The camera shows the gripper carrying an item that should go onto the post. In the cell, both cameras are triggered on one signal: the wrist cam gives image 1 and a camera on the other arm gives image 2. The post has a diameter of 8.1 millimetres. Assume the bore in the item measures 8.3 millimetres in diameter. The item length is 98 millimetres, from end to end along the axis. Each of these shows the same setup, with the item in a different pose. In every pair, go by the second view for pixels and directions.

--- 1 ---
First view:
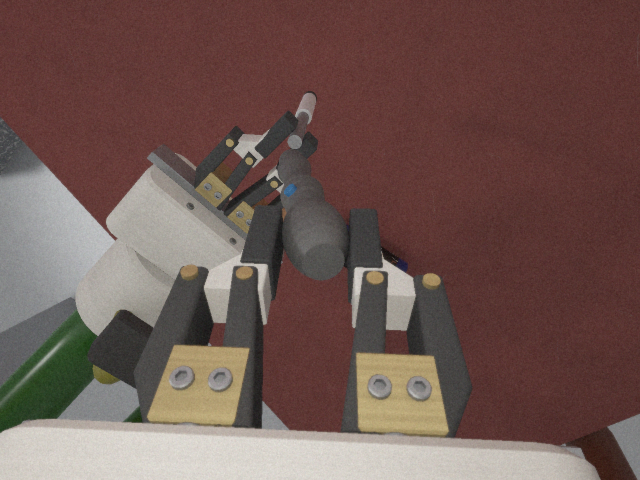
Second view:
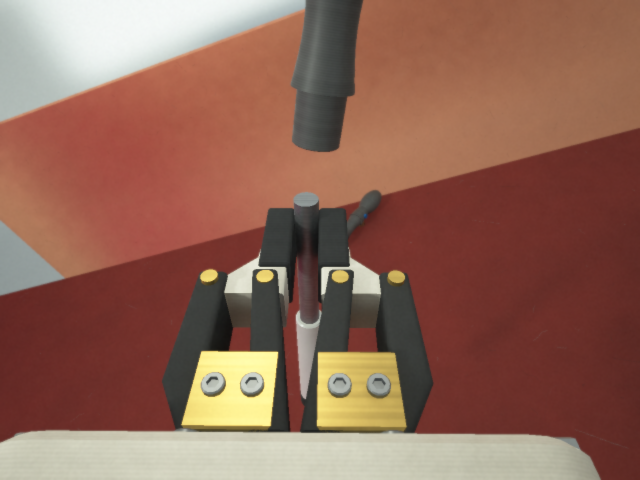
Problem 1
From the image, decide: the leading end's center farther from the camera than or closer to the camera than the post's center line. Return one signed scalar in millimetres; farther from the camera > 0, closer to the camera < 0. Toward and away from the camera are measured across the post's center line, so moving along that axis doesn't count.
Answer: -2.8

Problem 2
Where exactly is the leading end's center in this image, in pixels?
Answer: [315, 144]

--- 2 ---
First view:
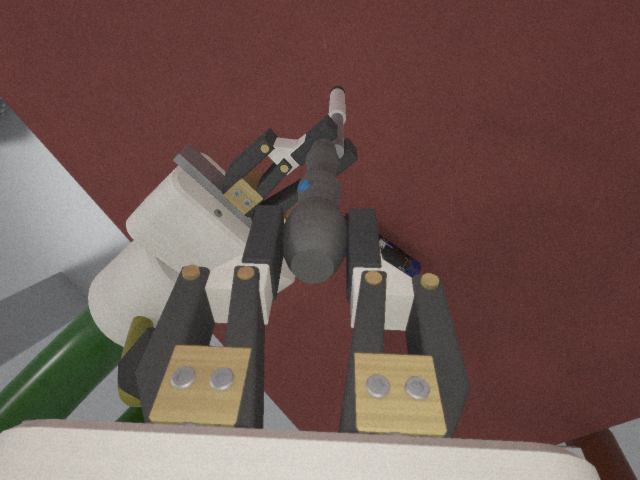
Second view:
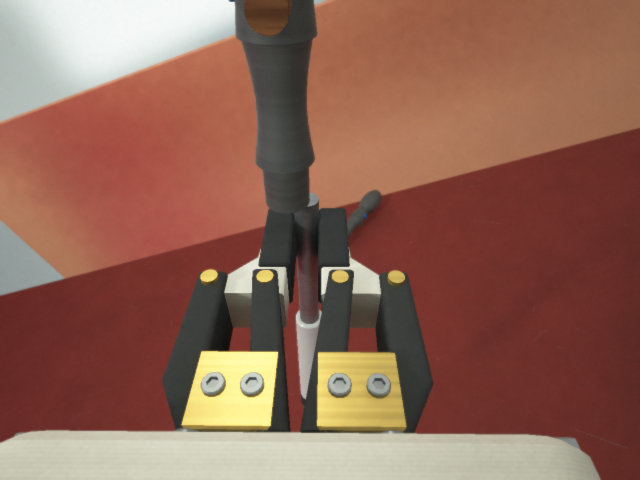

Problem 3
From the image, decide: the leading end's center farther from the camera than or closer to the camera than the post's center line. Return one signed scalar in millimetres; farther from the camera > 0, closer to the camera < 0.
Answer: -3.8

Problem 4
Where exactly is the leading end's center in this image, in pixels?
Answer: [288, 201]

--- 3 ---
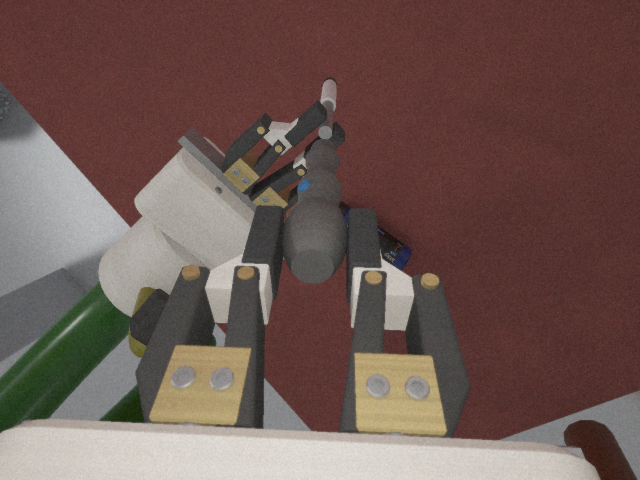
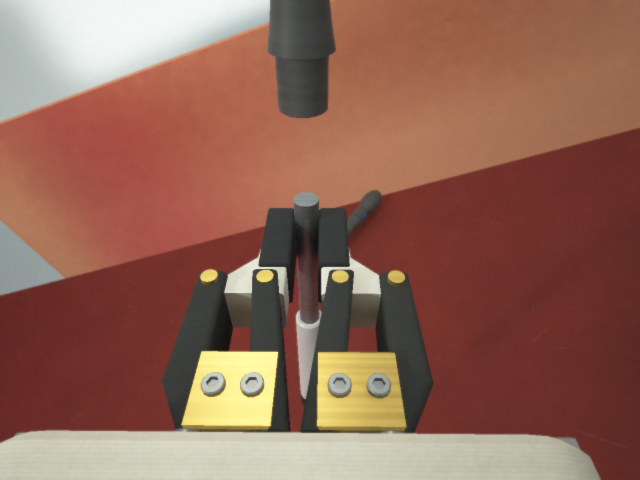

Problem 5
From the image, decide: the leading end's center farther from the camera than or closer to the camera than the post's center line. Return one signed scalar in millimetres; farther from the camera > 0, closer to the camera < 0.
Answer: 0.0

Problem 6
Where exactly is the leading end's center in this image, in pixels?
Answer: [303, 108]

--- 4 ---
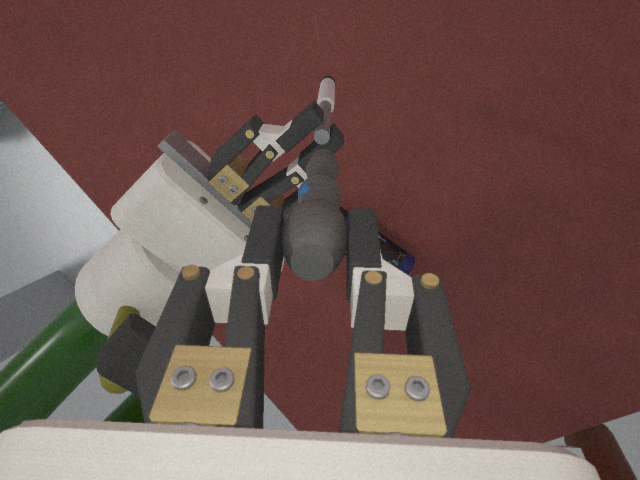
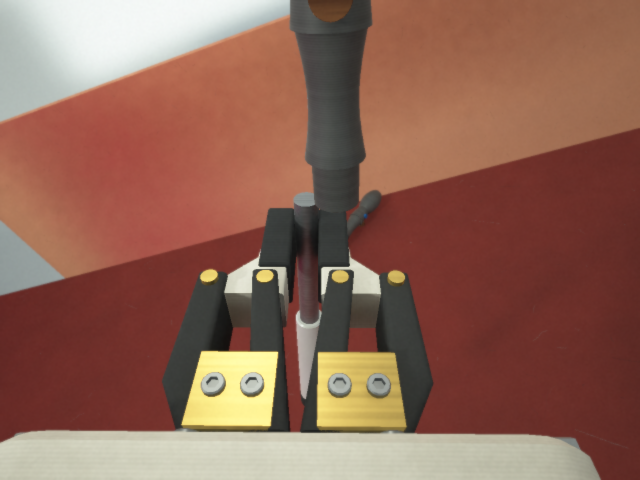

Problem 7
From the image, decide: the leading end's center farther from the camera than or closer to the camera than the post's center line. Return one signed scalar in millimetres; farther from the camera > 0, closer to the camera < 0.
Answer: -6.8

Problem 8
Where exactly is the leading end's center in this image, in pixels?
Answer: [336, 200]

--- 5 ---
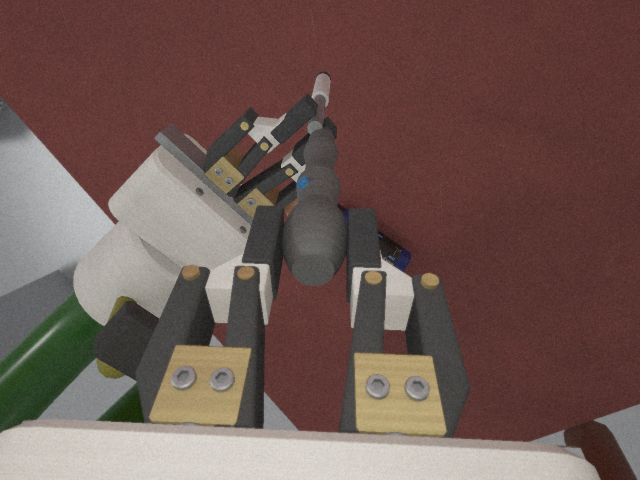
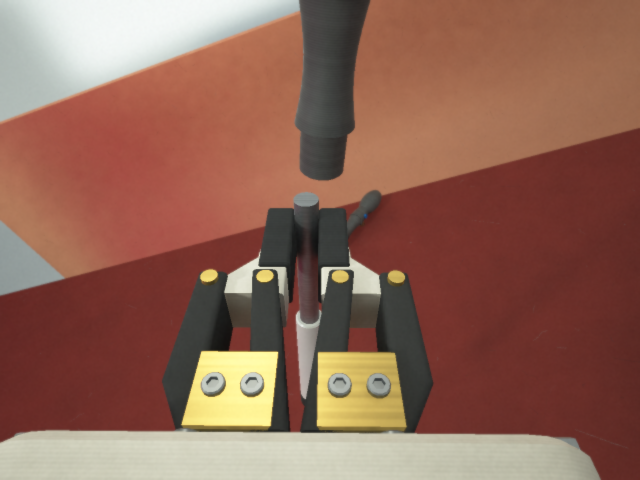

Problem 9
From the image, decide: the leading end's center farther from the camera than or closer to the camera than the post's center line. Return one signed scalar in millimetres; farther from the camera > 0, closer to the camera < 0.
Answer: 0.8

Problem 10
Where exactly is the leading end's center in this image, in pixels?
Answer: [321, 168]

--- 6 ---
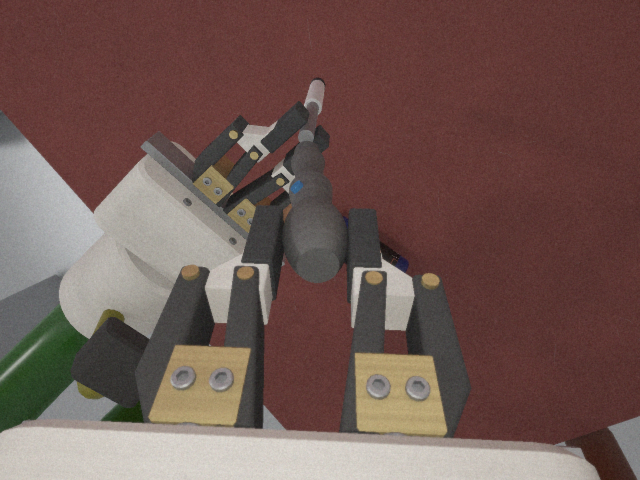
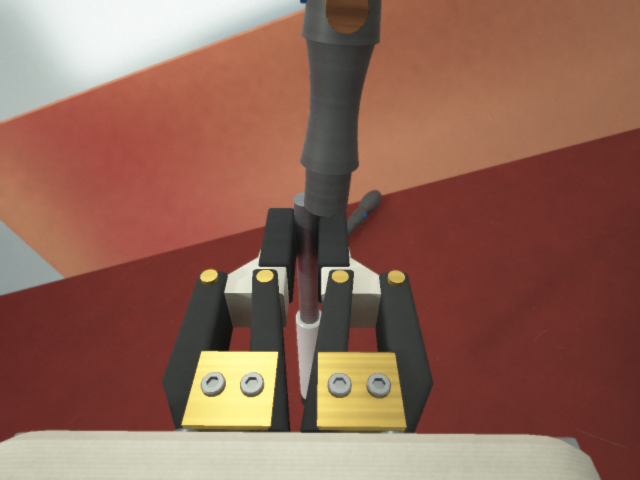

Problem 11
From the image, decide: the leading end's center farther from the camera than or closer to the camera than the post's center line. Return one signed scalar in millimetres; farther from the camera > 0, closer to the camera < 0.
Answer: -5.0

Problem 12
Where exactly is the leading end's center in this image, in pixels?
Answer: [325, 205]
